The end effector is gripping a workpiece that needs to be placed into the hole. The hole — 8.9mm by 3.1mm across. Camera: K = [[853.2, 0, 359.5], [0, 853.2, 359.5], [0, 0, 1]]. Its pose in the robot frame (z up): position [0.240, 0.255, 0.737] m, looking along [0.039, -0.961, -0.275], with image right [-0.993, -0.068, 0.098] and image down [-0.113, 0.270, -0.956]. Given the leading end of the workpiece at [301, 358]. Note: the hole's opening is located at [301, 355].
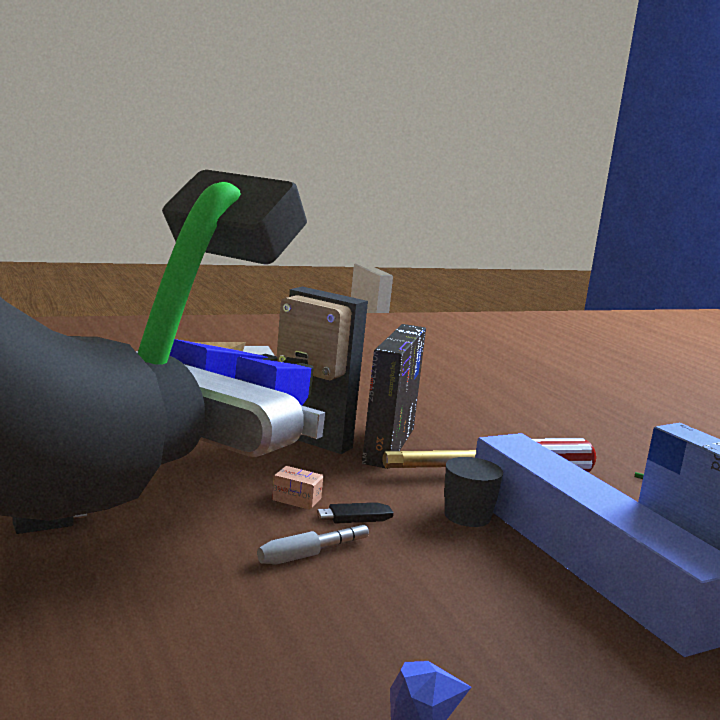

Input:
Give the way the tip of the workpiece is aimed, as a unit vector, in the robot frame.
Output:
[-0.21, -0.96, 0.18]
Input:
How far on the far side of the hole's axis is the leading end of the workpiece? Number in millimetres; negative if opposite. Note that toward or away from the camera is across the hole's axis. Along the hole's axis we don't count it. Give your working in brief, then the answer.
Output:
Tip at [301, 358], hole at [301, 355]
Gap along the axis ≈ 2.8 mm
Pushed straight in, it lands at [304, 358]
Its miss has a component of 1.9 px closer to the camera
Scale that way ≈ 1.35 px/mm
Offset = 1.9 / 1.35 = 1.4 mm
=> -1.4
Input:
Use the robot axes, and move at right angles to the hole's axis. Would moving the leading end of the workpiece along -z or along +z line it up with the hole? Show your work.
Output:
Move down in the image ≈ -2.0 mm, along [-0.42, 0.21, -0.88]
Move farther from the camera ≈ 1.4 mm, along [0.79, -0.39, -0.47]
z: -2.0 × -0.88 + 1.4 × -0.47 = 1.1 mm
=> +z
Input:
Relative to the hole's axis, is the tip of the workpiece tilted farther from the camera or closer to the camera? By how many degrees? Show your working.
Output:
Tip at [301, 358]
10 mm back along its center line: [295, 365]
If it were straight, that would be at [292, 362]
The difference has a component of 1.7 px closer to the camera
At about 1.37 px/mm, that's 1.7 / 1.37 = 1.2 mm
Its back end leans asin(1.2 / 10) = 7° that way, so its tip points farther from the camera
=> Farther, 7°
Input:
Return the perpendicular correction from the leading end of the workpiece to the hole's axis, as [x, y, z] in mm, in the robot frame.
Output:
[2.0, -1.0, 1.1]
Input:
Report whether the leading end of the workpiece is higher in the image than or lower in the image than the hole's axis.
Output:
Lower
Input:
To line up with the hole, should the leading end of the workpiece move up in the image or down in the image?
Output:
Up
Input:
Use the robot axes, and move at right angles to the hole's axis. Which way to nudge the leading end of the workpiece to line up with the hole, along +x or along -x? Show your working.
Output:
Move down in the image ≈ -2.0 mm, along [-0.42, 0.21, -0.88]
Move farther from the camera ≈ 1.4 mm, along [0.79, -0.39, -0.47]
x: -2.0 × -0.42 + 1.4 × 0.79 = 1.9 mm
=> +x
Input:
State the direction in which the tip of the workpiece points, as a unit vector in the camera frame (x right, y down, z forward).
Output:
[0.29, -0.40, 0.87]
